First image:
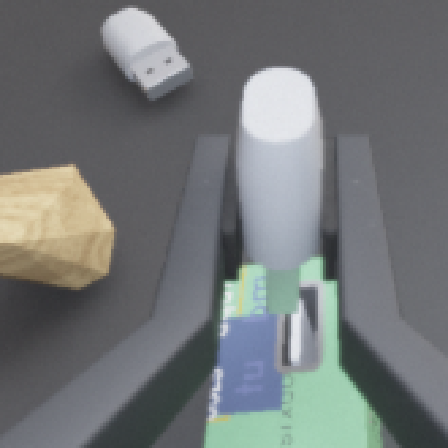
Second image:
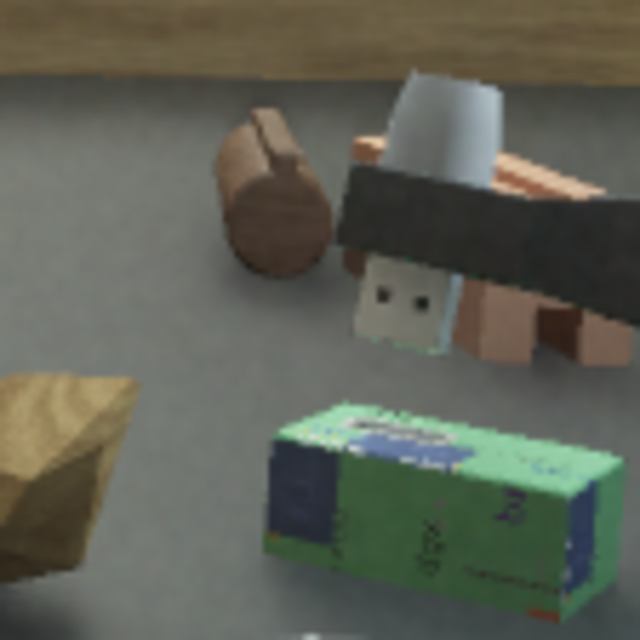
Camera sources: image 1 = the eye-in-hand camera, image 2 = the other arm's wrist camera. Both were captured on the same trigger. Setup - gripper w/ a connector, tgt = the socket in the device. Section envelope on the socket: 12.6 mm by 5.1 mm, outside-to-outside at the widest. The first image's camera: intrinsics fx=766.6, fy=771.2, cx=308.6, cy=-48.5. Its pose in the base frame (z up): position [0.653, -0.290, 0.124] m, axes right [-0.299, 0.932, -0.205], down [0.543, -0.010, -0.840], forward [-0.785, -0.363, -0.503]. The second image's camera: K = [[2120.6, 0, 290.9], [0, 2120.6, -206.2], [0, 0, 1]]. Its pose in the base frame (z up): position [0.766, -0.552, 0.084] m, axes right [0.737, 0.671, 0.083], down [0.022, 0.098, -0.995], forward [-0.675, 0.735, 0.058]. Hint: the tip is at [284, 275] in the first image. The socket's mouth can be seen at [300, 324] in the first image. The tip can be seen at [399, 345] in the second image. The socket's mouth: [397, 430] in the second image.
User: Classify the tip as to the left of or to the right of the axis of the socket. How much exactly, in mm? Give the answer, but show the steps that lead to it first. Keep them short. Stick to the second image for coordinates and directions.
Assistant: Tip at [399, 345], socket at [397, 430]
Gap along the axis ≈ 10.8 mm
Pushed straight in, it lands at [392, 429]
Its miss has a component of 5.3 px to the left
Scale that way ≈ 7.77 px/mm
Offset = 5.3 / 7.77 = 0.7 mm
So: Left, 0.7 mm

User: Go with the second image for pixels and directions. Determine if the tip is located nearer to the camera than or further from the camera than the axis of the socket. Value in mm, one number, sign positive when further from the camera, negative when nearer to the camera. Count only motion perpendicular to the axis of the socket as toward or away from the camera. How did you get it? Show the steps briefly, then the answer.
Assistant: The second image: tip at [399, 345], socket at [397, 430]
The first image: tip at [284, 275], socket at [300, 324]
Let g be the gap along the axis, d the offset away from the second image's camera, and s the offset to the right in the second image
s ≈ -0.7 mm
In the second image it looks 10.6 mm out along the axis: 0.97 g + 0.23 d = 10.6
In the first image it looks 0.1 mm across the axis (right is positive): 1.0 d + 0.04 s = 0.1
Solving: g = 10.9 mm, d = 0.1 mm
So: +0.1

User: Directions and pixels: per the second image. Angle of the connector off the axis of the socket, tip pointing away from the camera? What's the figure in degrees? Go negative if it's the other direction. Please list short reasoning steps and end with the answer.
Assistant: If it were straight, the connector would be seen about 79° from end-on
It's seen about 89° from end-on
Its upper end leans 89 - 79 = 10° further from the camera, so its tip points nearer to the camera
So: -10

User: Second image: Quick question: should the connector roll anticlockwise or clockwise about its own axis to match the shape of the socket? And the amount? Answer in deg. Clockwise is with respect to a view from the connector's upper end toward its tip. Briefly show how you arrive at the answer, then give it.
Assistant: Across its tip, its midline runs from [357, 334] to [441, 355]
Matched to the socket, that would run from [357, 335] to [441, 355]
So it's rolled about 1° anticlockwise
So: Clockwise, 1°

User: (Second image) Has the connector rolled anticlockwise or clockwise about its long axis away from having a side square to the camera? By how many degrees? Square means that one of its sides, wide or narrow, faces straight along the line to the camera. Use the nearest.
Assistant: Unclear from this view: somewhere between 40° clockwise and 10° clockwise. A closer look or another angle would help.

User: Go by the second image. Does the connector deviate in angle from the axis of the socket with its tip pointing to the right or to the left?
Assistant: Left

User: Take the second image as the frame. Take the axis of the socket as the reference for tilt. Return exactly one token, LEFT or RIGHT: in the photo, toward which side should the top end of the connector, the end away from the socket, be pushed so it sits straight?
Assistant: LEFT
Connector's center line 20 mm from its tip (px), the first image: [281, 184]
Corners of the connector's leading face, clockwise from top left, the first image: [270, 238], [300, 238], [299, 315], [266, 315]
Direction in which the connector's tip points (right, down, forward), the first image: [0.00, 0.82, 0.57]
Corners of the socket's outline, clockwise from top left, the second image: [345, 425], [361, 418], [450, 436], [435, 443]
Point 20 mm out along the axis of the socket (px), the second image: [410, 274]
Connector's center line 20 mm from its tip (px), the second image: [431, 192]
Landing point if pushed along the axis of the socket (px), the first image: [299, 320]

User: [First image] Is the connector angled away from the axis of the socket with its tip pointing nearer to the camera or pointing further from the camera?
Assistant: Further

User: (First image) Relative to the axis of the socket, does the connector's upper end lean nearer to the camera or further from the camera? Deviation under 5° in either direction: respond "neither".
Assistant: Nearer
